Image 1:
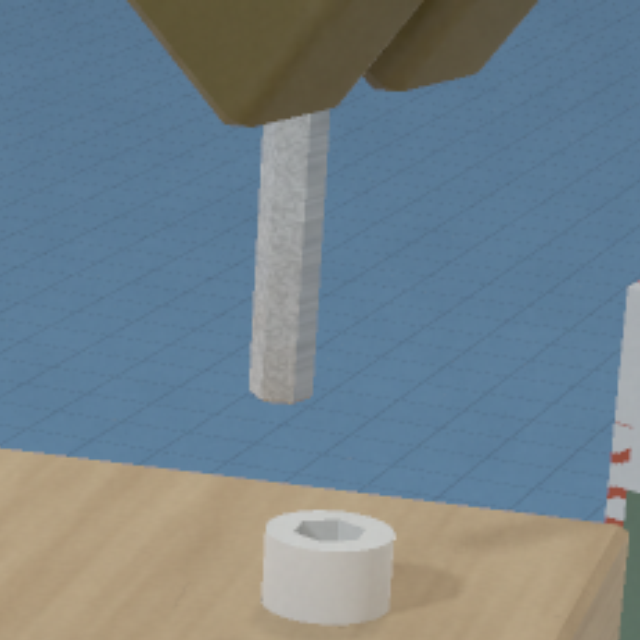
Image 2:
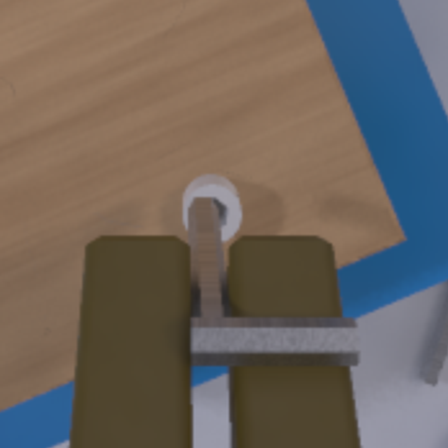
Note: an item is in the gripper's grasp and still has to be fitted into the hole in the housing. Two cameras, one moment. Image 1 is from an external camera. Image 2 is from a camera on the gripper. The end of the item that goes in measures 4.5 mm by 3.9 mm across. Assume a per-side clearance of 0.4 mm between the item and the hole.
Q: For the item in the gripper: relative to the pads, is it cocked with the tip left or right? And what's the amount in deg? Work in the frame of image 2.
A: 0 degrees
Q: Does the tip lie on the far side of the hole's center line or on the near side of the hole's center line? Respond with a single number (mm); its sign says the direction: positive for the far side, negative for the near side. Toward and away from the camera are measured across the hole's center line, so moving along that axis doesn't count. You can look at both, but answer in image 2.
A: -3.9
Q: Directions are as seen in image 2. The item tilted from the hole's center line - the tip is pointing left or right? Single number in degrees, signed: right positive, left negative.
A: 0
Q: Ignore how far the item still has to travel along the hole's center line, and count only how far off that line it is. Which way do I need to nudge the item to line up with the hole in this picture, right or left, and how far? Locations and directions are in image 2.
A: Right, 1.3 mm
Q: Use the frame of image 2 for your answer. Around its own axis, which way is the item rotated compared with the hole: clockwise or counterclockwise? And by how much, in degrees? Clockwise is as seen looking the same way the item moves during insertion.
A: clockwise, 22 degrees
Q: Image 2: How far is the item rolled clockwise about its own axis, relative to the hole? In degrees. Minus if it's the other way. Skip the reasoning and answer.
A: 22
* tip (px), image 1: [280, 396]
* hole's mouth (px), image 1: [329, 530]
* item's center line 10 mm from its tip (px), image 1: [288, 256]
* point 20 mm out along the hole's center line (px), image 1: [347, 254]
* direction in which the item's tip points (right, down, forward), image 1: [-0.03, 0.92, 0.40]
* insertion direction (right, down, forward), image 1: [-0.03, 0.92, 0.40]
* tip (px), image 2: [202, 209]
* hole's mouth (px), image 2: [212, 214]
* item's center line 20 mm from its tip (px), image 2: [206, 260]
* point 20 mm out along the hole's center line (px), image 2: [217, 263]
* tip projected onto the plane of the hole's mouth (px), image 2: [201, 189]
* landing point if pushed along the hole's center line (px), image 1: [273, 523]
